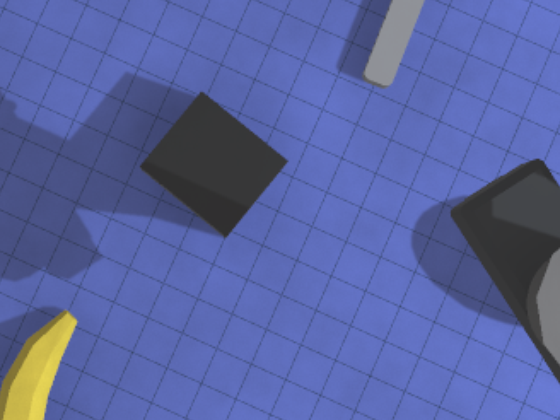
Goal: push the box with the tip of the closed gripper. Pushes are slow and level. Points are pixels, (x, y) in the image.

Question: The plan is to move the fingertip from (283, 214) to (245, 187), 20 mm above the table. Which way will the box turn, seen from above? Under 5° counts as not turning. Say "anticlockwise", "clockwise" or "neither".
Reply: neither

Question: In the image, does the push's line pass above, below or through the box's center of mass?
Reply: Through it

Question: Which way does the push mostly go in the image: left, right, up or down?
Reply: left
